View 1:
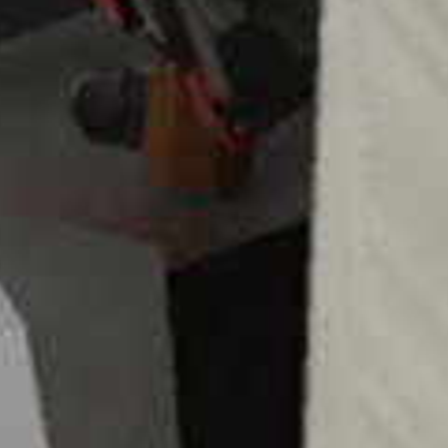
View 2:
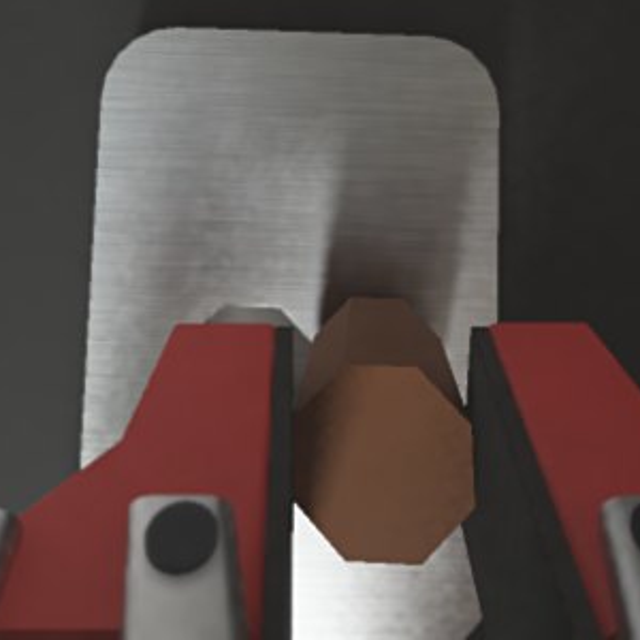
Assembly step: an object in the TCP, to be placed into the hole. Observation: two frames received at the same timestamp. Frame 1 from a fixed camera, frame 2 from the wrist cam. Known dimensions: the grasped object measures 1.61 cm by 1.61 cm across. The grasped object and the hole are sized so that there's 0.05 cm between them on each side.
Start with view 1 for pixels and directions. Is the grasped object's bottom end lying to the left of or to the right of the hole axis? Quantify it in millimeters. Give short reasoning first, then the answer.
Leading end at (199, 158), hole at (128, 106)
Gap along the axis ≈ 2.2 mm
Pushed straight in, it lands at (198, 168)
Its miss has a component of 75.2 px right
Scale that way ≈ 6.67 px/mm
Offset = 75.2 / 6.67 = 11.3 mm
So: 11.3 mm right
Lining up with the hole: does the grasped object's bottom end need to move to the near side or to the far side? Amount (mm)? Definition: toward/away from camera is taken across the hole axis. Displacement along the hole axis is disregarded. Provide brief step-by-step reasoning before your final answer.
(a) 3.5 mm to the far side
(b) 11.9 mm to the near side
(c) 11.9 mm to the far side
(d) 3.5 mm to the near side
View 1: leading end at (199, 158), hole at (128, 106)
View 2: leading end at (377, 365), hole at (250, 376)
Let g be the gap along the axis, d the offset away from view 1's camera, and s the offset to the right in view 1
s ≈ 11.3 mm
In view 1 it looks -7.0 mm out along the axis: 0.71 g + 0.7 d - 0.01 s = -7.0
In view 2 it looks 15.9 mm across the axis (right is positive): -0.88 d + 0.48 s = 15.9
Solving: g = 2.0 mm, d = -11.9 mm
So: c
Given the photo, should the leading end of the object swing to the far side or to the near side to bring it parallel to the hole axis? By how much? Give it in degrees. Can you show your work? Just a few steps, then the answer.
If it were straight, the object would be seen about 44° from end-on
It's seen about 52° from end-on
Its back end leans 52 - 44 = 8° to the far side, so its leading end points to the near side
So: 8 deg to the far side
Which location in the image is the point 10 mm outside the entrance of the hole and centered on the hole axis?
(132, 58)
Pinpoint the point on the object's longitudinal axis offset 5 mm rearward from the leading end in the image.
(203, 131)
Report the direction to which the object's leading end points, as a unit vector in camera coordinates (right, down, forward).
[-0.02, 0.76, 0.65]
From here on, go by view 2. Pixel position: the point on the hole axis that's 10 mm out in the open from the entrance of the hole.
(245, 412)
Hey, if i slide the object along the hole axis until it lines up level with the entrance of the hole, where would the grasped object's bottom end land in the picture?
(375, 358)
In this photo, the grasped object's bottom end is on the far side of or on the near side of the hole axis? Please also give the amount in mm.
0.9 mm to the near side
